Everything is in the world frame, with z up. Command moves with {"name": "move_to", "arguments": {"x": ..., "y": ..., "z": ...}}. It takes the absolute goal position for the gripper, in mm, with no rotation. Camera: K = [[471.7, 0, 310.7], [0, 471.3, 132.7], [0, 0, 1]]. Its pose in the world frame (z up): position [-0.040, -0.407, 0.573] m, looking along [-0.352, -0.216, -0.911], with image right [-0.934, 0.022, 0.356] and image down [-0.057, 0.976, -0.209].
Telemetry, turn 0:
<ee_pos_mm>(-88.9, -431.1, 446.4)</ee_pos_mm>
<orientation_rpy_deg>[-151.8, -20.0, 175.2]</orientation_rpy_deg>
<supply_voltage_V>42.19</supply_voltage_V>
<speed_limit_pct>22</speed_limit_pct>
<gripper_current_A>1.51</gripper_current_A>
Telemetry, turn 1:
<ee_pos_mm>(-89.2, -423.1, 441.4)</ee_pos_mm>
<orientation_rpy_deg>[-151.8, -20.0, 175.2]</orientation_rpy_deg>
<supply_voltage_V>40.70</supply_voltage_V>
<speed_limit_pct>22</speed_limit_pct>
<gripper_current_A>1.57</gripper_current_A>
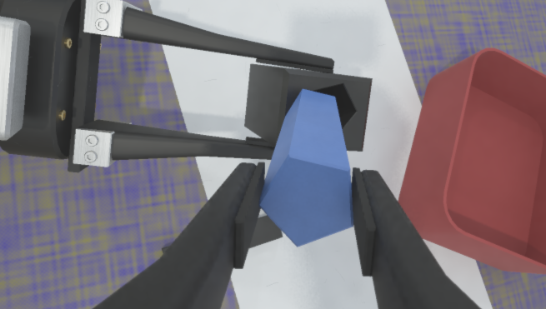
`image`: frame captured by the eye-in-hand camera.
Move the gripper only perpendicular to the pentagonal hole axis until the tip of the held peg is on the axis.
{"name": "move_to", "arguments": {"x": -101.6, "y": -425.8, "z": 442.2}}

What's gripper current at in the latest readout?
1.57 A

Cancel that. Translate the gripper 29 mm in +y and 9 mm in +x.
{"name": "move_to", "arguments": {"x": -80.2, "y": -394.1, "z": 441.4}}

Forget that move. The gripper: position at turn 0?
(-88.9, -431.1, 446.4)
